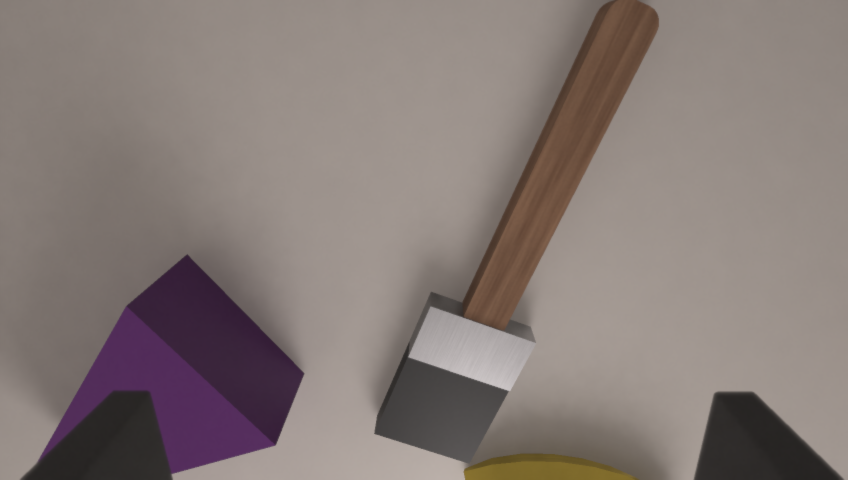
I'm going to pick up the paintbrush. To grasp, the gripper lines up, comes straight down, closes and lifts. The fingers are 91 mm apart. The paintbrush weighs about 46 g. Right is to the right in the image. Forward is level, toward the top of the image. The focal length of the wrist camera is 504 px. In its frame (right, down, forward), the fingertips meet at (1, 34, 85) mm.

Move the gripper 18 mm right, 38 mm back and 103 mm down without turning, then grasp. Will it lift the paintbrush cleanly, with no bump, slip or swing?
No.

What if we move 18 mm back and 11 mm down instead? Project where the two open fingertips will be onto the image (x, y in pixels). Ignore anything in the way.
(205, 471) and (658, 474)

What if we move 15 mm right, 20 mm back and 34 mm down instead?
(306, 403) and (678, 404)

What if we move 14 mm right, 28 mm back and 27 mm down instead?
(300, 447) and (683, 449)

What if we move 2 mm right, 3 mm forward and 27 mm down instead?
(229, 340) and (651, 339)

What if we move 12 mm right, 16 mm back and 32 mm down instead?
(290, 396) and (672, 397)

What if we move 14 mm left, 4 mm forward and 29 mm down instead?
(160, 329) and (573, 328)
